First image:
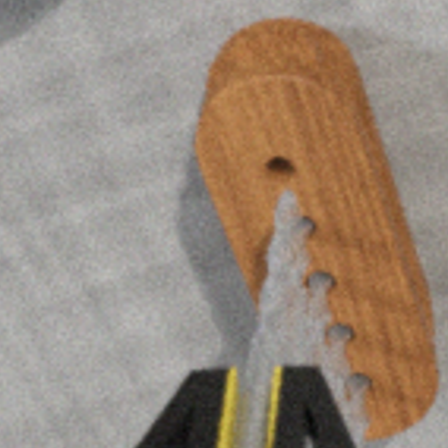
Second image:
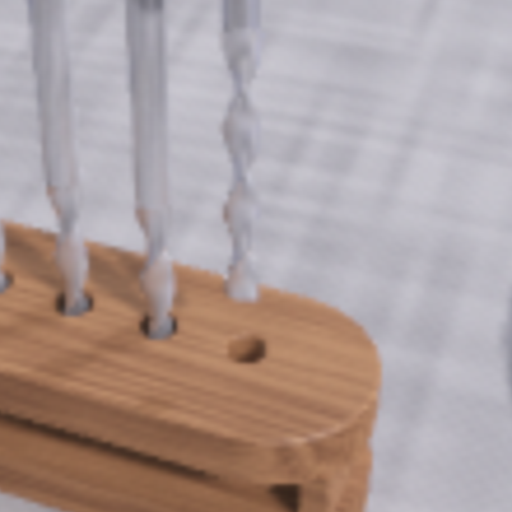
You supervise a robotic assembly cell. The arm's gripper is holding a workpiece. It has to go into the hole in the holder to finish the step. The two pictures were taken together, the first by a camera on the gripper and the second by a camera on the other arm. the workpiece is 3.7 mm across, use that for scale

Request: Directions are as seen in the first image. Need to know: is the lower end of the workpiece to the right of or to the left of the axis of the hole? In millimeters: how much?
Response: 2.0 mm right

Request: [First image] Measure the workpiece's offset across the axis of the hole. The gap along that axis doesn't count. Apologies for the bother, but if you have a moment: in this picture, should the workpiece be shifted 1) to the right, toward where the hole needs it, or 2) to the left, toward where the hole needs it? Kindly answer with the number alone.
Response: 2

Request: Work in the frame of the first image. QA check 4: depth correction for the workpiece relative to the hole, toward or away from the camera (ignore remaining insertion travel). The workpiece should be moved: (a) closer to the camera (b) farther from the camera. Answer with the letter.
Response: b

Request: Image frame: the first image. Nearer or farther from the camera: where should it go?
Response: farther

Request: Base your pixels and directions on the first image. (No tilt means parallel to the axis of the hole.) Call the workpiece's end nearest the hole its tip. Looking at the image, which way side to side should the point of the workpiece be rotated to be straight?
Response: Left

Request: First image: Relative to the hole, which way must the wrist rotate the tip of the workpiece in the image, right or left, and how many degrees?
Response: Left, 2 degrees

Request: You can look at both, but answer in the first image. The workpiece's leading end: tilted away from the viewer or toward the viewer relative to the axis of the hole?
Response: Toward

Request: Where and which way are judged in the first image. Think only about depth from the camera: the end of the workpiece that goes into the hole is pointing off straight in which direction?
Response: Toward the camera
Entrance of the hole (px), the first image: (279, 171)
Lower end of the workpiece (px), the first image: (291, 200)
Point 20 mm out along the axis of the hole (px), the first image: (270, 249)
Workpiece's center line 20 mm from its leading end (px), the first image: (276, 290)
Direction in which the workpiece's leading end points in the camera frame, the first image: [0.00, -0.52, 0.85]
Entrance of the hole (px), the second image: (245, 348)
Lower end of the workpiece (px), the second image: (239, 295)
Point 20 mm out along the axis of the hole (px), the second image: (248, 195)
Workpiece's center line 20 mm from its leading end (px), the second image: (241, 123)
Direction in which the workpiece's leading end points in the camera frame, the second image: [0.05, 0.65, 0.76]
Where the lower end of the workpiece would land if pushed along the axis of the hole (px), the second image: (238, 362)
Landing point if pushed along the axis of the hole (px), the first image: (294, 167)
